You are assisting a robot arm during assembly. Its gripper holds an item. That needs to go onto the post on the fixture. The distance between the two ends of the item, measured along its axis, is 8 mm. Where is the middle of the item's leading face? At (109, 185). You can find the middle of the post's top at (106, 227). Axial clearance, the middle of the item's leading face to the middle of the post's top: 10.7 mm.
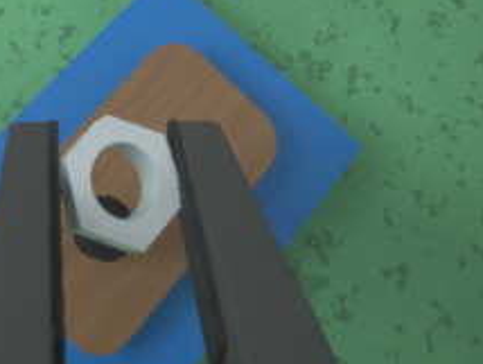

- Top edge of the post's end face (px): (104, 195)
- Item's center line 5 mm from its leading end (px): (118, 182)
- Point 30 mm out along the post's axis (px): (122, 221)
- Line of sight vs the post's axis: 4°
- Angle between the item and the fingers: 59°
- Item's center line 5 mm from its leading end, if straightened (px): (112, 182)
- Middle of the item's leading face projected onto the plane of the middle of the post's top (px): (105, 190)
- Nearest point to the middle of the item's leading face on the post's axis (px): (111, 225)
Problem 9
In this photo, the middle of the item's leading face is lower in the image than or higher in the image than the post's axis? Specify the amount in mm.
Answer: 5.6 mm higher
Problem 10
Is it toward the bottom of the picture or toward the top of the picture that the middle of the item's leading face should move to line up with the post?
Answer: Down
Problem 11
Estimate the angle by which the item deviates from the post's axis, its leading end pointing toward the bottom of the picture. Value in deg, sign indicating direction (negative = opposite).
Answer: 0
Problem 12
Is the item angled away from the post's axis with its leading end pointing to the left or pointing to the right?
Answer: Left
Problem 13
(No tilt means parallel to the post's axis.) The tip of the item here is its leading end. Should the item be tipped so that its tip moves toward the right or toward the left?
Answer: Its tip should move toward the right.
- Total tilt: 11°
